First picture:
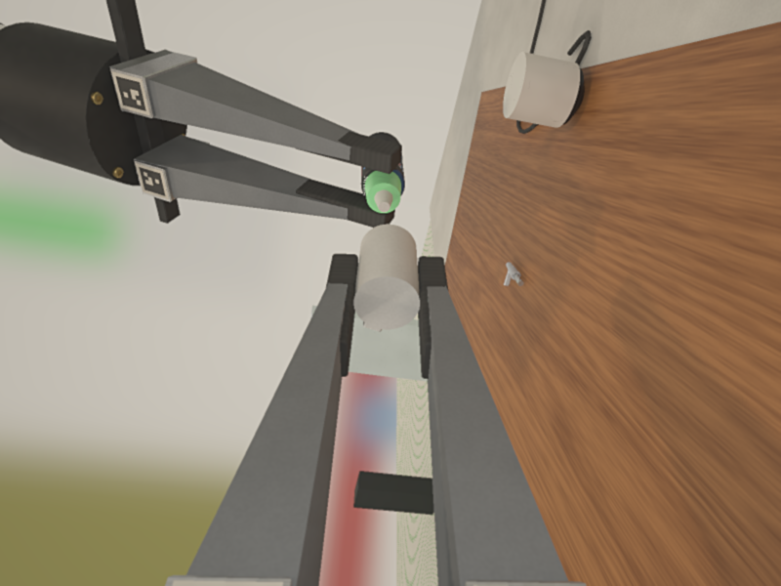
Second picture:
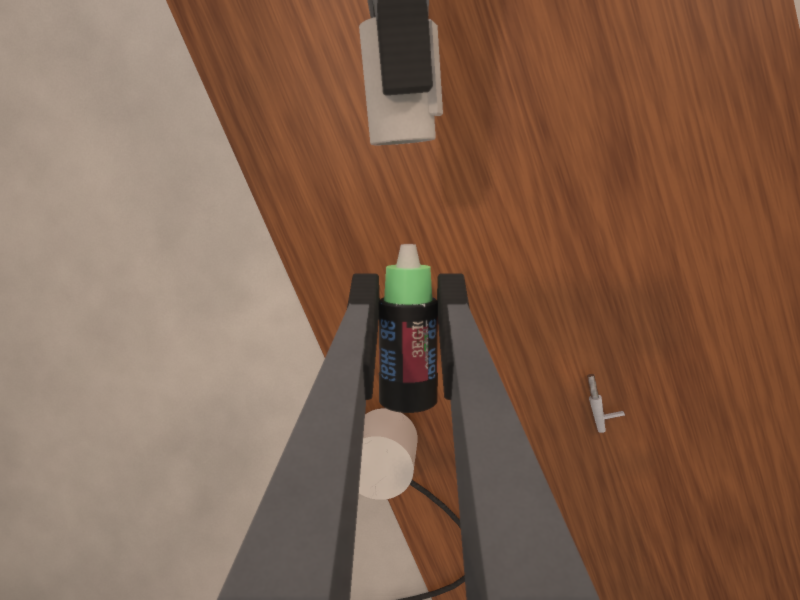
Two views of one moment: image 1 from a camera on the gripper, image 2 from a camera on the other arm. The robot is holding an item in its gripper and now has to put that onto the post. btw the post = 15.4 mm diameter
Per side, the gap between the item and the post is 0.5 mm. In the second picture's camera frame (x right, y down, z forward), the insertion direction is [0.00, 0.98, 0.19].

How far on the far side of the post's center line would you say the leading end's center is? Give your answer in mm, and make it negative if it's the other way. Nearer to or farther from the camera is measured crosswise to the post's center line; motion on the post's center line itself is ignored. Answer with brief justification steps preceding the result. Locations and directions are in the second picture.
The second picture: leading end at [403, 142], post at [408, 244]
The first picture: leading end at [388, 248], post at [384, 207]
Let g be the gap along the axis, d the offset away from the second picture's camera, and s the offset to the right in the second picture
s ≈ -1.6 mm
In the second picture it looks 30.6 mm out along the axis: 1.0 g + 0.08 d = 30.6
In the first picture it looks 0.8 mm across the axis (right is positive): 0.99 d - 0.12 s = 0.8
Solving: g = 30.6 mm, d = 0.6 mm
Final answer: +0.6

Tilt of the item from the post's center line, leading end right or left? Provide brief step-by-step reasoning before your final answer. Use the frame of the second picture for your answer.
Leading end at [403, 142]
10 mm back along its center line: [400, 106]
If it were straight, that would be at [403, 107]
The difference has a component of 2.8 px left
At about 3.37 px/mm, that's 2.8 / 3.37 = 0.8 mm
Its tail end leans asin(0.8 / 10) = 5° that way, so its leading end points right
Final answer: right
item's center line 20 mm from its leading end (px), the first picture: [387, 281]
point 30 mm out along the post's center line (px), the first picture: [386, 251]
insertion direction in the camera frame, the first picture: [-0.05, -0.65, 0.76]
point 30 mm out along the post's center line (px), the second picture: [408, 144]
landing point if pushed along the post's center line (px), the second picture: [403, 244]
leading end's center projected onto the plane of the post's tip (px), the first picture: [386, 203]

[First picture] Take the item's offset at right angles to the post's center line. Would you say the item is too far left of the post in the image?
No

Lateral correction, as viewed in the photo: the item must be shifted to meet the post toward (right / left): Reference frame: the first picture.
Left
